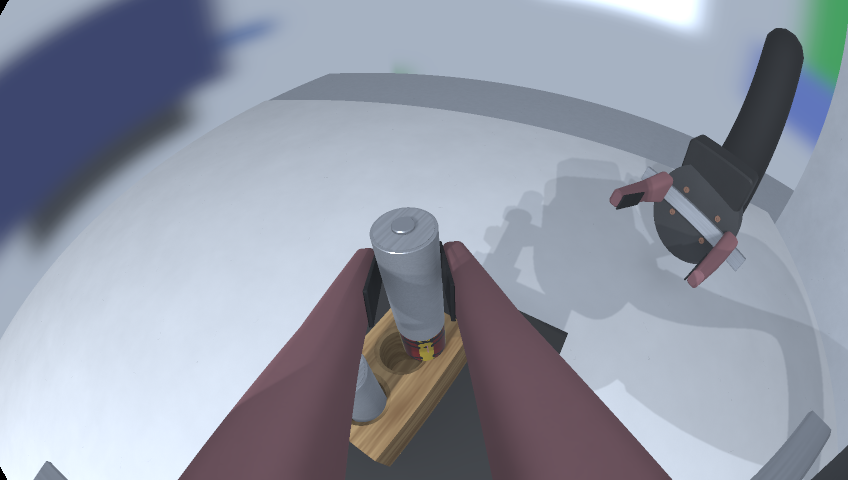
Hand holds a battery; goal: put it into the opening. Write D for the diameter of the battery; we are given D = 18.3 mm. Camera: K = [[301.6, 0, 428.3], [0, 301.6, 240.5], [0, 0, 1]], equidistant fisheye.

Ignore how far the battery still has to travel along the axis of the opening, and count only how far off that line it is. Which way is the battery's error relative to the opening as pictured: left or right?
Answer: Right
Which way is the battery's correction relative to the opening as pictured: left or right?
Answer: Left
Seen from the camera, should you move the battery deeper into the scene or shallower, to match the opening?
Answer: Shallower
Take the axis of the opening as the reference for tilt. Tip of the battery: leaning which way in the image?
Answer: Right
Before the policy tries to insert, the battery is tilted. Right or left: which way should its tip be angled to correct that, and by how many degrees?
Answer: Left, 2 degrees
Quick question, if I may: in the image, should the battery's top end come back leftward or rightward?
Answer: It should come back 2° rightward.
